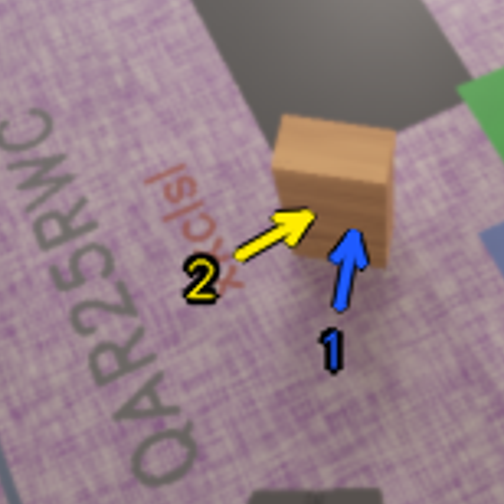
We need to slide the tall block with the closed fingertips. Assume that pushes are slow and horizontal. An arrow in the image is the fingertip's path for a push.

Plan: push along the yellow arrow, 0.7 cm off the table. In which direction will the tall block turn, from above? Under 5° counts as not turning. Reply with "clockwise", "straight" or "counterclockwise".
clockwise
